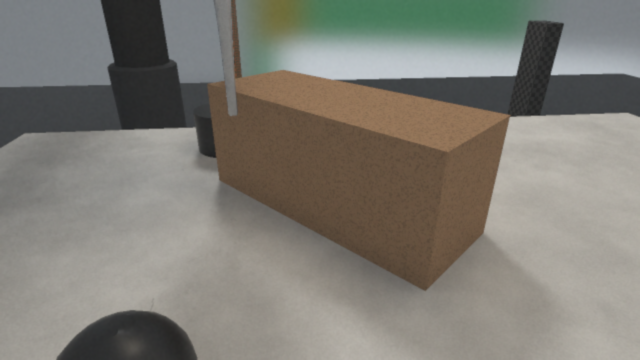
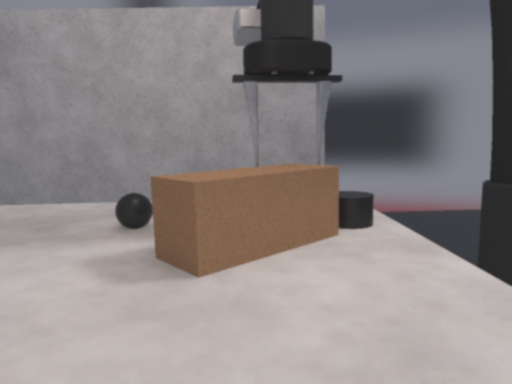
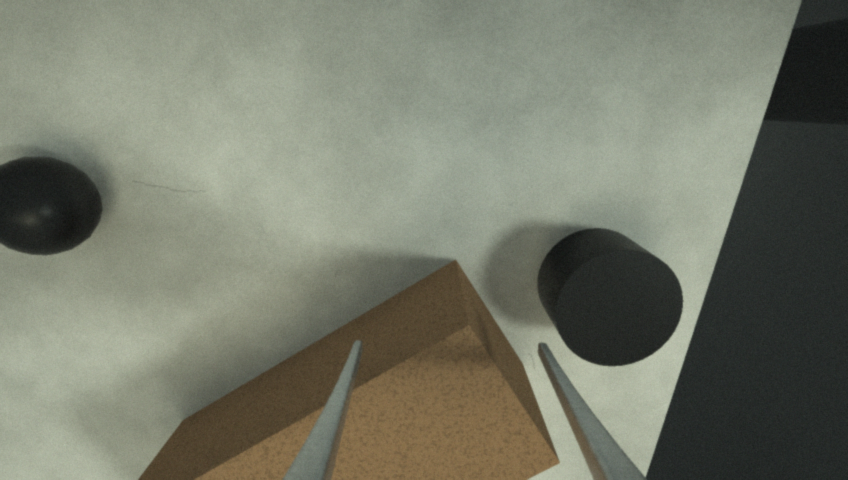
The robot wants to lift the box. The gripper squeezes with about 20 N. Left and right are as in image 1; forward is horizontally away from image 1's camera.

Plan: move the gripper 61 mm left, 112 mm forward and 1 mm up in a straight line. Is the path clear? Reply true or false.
false
